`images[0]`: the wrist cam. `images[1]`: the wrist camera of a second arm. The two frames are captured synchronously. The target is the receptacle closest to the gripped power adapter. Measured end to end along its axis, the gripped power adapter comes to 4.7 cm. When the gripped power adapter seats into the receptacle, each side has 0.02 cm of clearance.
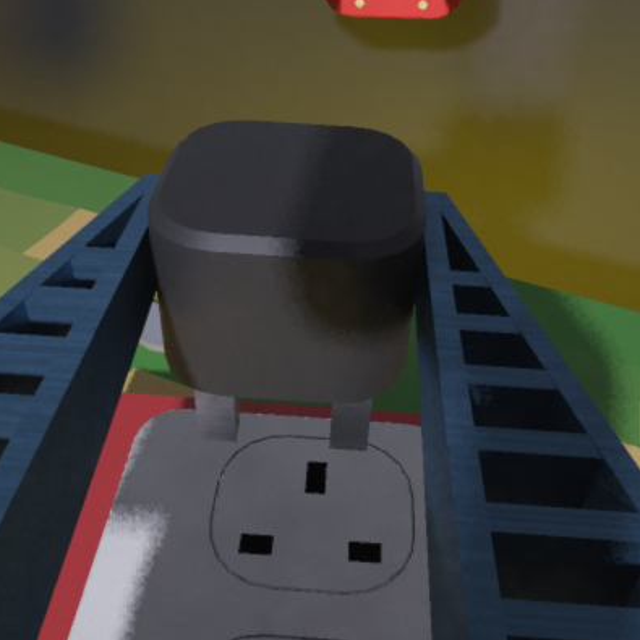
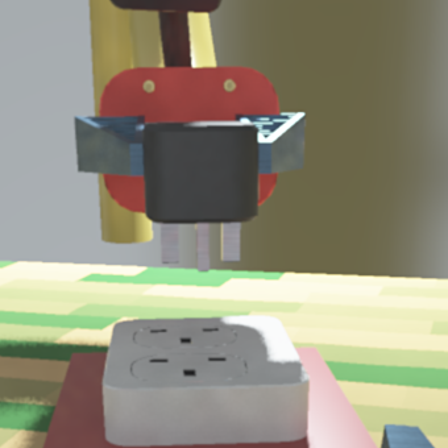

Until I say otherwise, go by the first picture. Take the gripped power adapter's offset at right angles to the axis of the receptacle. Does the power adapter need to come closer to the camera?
No.

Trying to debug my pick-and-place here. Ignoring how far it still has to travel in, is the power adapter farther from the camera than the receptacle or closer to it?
Closer

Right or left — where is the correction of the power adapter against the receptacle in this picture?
Right
